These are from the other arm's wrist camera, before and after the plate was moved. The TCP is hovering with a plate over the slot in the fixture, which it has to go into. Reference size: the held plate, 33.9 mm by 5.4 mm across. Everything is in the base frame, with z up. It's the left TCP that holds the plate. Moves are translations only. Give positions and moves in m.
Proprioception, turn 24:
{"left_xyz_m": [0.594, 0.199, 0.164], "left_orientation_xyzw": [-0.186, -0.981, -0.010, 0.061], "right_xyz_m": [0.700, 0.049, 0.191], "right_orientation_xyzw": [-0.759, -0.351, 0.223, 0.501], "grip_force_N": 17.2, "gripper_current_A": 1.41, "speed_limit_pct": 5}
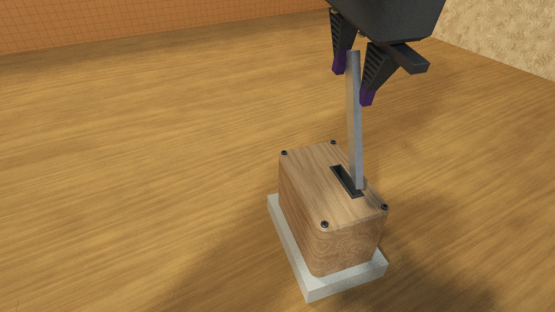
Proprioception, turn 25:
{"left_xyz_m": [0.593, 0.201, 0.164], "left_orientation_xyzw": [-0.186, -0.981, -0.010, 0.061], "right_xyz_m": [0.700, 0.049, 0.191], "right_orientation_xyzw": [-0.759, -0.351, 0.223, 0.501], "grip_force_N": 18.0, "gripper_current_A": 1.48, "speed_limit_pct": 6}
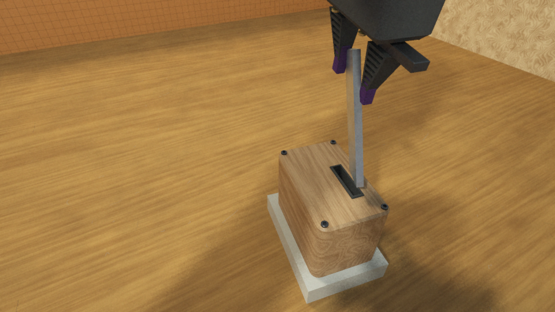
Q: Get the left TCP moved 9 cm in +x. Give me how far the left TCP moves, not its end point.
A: [0.090, 0.000, 0.000]

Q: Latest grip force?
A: 18.0 N
